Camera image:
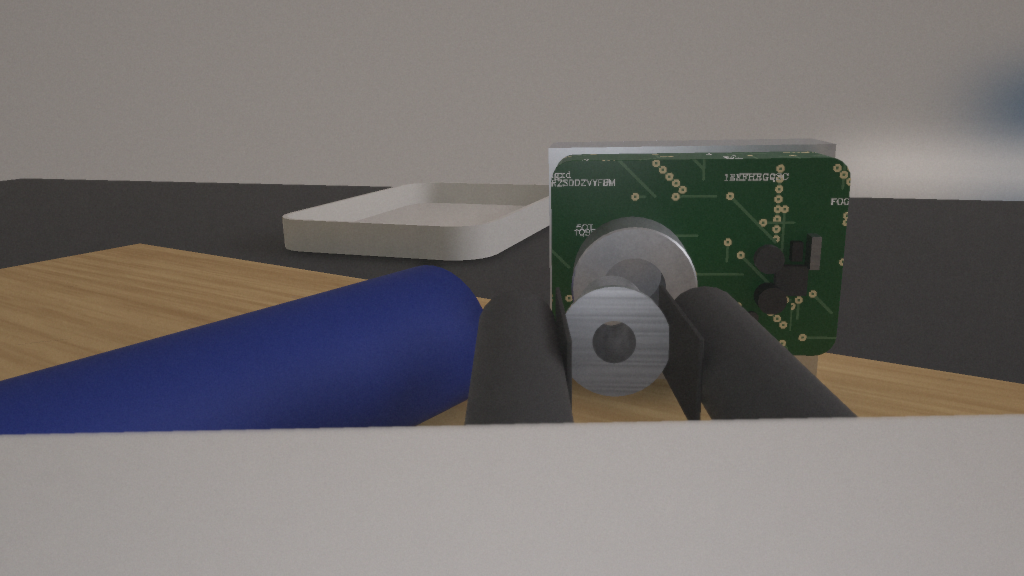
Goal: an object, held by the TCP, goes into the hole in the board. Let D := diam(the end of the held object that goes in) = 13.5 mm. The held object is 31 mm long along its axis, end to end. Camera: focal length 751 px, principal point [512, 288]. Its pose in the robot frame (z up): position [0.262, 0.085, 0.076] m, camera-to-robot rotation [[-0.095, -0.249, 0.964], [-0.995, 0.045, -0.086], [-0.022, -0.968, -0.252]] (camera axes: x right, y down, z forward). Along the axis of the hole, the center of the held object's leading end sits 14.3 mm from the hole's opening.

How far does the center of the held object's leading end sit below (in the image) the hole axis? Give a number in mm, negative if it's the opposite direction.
0

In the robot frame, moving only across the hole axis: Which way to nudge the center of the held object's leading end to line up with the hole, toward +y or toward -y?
-y

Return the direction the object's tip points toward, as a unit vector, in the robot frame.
[0.97, -0.21, -0.11]

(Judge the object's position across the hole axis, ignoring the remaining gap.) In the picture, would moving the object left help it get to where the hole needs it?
No

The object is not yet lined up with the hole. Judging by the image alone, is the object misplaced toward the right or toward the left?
Toward the left

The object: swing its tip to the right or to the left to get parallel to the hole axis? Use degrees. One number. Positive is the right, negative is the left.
-0.3

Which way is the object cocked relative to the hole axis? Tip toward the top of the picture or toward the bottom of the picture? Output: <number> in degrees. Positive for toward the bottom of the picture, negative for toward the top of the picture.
6.1
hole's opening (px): [633, 289]
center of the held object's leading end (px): [611, 308]
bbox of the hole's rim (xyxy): [602, 258, 666, 319]
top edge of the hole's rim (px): [635, 258]
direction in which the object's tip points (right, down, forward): [0.11, -0.15, 0.98]
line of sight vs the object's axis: 10.1°
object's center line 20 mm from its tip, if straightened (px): [613, 339]
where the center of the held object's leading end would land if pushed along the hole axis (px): [610, 290]
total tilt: 6.1°
